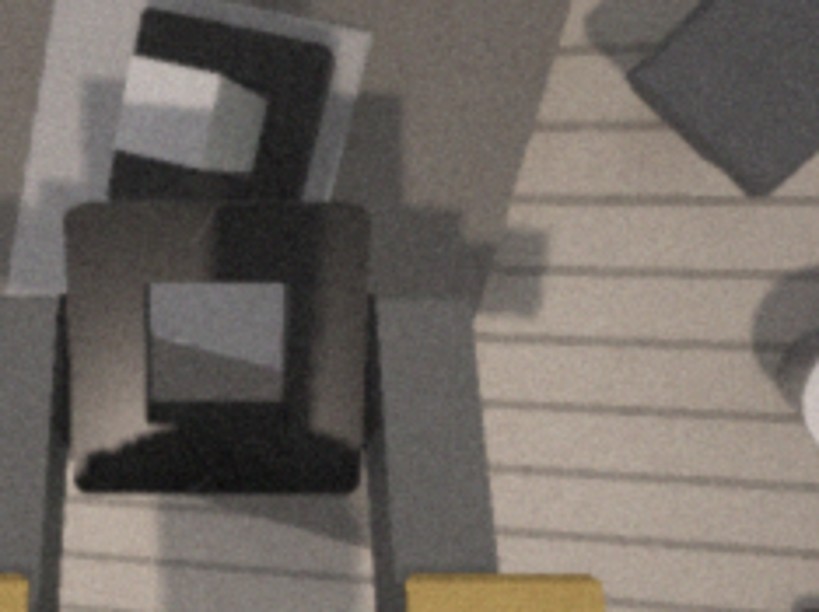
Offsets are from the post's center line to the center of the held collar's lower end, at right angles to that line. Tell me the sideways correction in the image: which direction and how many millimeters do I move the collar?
Left, 12 mm
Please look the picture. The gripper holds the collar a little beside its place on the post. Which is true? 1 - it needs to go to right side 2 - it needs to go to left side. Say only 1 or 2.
2
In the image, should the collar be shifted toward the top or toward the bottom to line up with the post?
Toward the top
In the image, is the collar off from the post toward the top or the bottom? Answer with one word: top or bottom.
bottom
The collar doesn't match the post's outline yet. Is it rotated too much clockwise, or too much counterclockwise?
It's rotated too much counterclockwise.
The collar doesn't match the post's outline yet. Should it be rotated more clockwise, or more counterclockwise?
It should be rotated more clockwise.
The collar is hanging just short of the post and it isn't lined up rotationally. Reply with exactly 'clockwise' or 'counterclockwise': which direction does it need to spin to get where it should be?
clockwise
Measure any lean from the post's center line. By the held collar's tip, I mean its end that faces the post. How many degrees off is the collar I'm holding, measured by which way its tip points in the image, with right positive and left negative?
-12°
